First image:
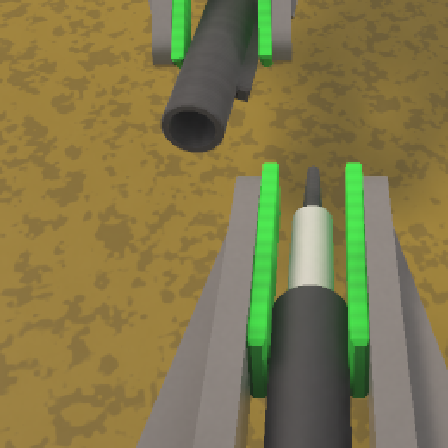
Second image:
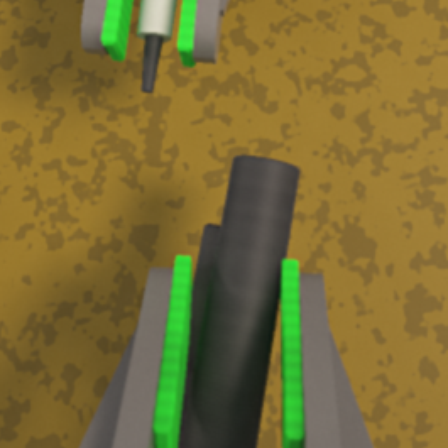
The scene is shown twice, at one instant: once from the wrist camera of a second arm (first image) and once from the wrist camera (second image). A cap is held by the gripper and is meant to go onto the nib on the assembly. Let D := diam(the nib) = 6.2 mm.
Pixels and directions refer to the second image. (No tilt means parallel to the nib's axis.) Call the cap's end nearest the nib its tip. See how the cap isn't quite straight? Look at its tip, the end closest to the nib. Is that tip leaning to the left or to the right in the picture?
Right
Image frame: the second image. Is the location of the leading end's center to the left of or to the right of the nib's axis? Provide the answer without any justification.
Right
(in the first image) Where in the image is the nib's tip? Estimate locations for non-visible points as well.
[313, 171]
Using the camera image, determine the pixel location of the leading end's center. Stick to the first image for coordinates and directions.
[192, 129]
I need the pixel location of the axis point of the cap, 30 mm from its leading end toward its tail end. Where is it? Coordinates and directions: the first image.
[229, 18]
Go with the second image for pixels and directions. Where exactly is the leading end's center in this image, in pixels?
[266, 162]
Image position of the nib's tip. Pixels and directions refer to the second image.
[147, 91]
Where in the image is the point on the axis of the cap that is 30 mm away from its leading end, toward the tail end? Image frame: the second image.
[230, 376]
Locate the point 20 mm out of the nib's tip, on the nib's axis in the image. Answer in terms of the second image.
[129, 223]
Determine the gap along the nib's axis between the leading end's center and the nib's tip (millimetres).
9 mm
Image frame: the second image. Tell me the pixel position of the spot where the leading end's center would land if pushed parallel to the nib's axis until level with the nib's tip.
[271, 103]
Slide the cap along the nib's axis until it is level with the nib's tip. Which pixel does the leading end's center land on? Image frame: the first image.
[183, 173]
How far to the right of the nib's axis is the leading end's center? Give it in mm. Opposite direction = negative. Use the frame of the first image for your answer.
-19
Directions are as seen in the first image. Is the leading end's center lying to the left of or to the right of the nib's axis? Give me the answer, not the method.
Left
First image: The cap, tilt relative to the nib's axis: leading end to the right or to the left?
Left
